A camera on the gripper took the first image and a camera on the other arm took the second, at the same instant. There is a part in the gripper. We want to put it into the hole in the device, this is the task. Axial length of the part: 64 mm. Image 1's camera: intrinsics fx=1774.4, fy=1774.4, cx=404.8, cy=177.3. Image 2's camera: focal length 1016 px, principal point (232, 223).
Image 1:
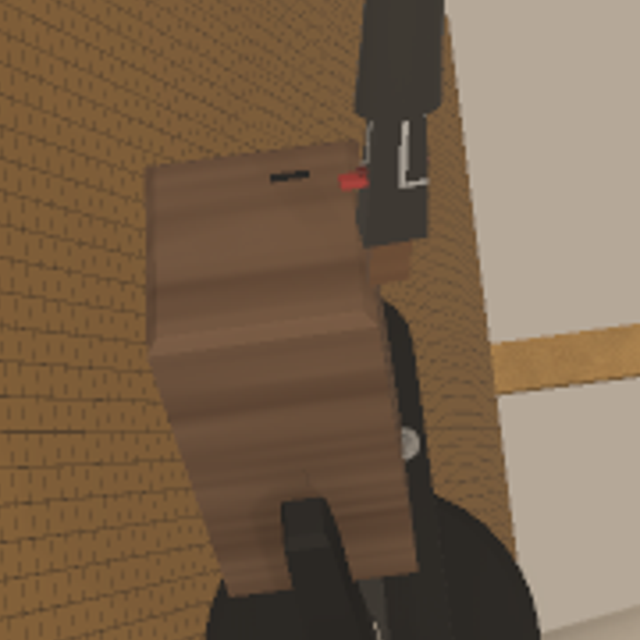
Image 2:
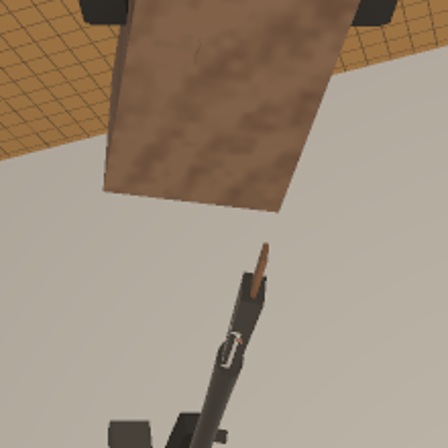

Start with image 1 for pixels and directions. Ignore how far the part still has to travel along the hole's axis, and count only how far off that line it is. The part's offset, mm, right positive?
8.0 mm

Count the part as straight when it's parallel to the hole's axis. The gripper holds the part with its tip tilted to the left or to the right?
The tip is tilted to the left.

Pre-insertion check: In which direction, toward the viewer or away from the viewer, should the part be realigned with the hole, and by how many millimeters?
Away from the viewer, 20.2 mm

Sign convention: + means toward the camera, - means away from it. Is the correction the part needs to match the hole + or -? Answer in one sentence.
The correction is -.

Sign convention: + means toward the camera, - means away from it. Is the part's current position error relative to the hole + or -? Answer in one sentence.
The error is +.

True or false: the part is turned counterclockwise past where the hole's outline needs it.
True

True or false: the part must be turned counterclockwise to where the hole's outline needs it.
False
